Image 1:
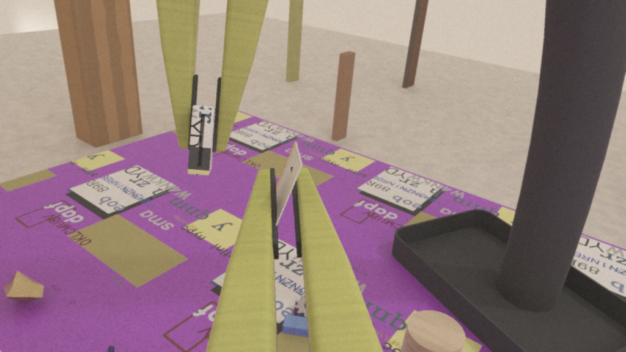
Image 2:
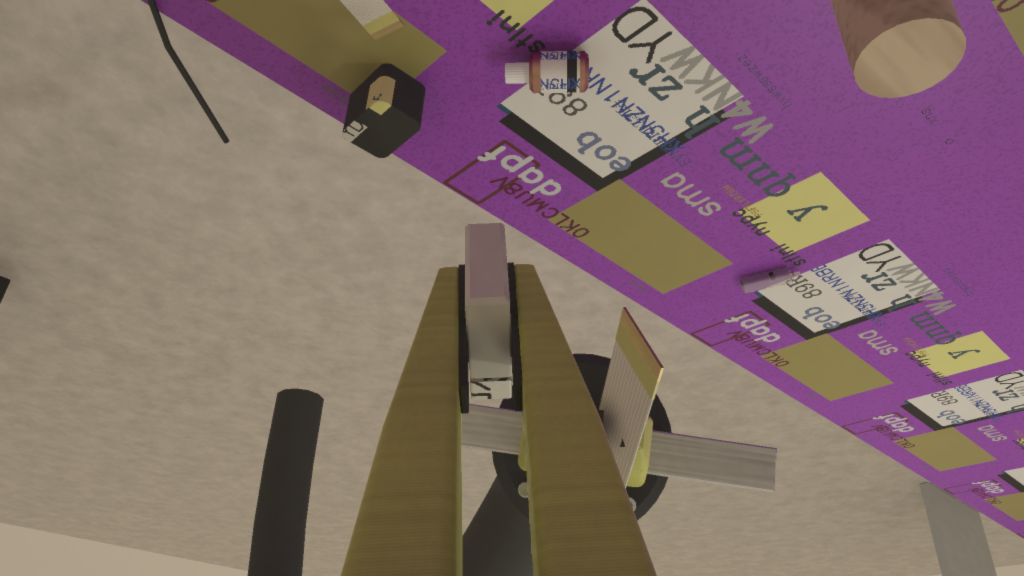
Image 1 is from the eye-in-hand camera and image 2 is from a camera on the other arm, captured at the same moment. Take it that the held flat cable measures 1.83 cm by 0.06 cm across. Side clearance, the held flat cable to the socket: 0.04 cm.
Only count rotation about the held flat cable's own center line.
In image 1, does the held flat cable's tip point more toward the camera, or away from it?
Away
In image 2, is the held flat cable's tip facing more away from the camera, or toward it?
Toward
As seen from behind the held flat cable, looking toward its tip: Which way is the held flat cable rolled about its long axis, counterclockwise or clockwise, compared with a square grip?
Clockwise
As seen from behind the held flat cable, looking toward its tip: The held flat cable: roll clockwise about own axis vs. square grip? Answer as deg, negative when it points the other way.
26
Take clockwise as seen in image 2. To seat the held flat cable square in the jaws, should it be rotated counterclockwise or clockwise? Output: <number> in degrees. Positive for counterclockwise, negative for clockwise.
-26
